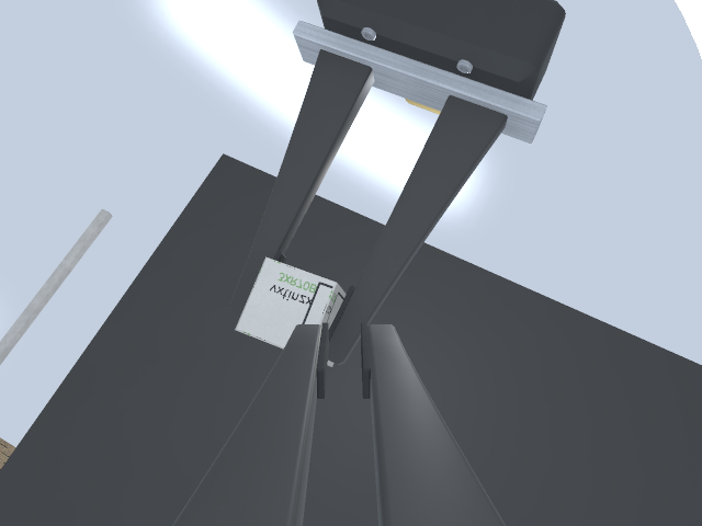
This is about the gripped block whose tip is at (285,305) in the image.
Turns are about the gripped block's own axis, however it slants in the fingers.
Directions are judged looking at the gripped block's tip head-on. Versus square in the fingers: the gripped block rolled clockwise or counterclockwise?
Counterclockwise
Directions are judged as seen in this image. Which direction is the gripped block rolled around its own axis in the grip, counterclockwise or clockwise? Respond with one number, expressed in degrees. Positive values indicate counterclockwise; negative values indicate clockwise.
5
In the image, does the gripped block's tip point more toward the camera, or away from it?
Toward
